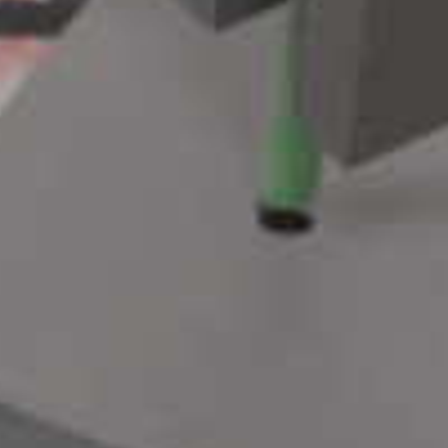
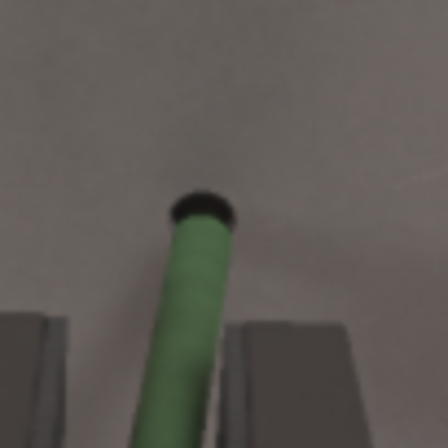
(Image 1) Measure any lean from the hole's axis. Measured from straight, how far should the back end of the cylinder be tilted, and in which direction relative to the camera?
5°, away from the camera

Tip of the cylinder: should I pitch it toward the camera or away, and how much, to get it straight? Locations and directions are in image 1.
Toward, 5°

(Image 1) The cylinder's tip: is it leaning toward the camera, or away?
away
